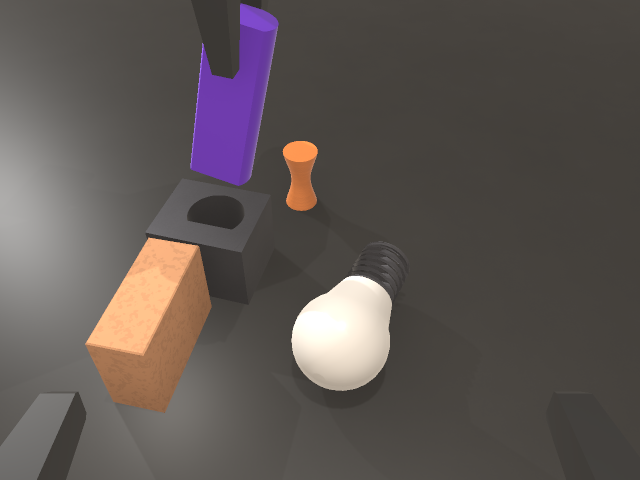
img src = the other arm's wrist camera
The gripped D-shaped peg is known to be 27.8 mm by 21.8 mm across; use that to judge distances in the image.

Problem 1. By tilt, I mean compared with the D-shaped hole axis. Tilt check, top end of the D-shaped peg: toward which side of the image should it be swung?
Left

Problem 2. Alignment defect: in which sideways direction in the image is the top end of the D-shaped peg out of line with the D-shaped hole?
Right

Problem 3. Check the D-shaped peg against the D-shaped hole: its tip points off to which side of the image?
Left

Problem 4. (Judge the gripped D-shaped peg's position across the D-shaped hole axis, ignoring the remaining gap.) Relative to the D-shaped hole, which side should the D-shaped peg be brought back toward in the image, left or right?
Left

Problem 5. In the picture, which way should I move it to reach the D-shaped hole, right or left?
left

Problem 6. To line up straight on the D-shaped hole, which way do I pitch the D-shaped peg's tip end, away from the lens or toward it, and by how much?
Away from the lens, 3°

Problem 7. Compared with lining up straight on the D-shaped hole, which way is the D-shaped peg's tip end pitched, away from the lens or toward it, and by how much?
Toward the lens, 3°
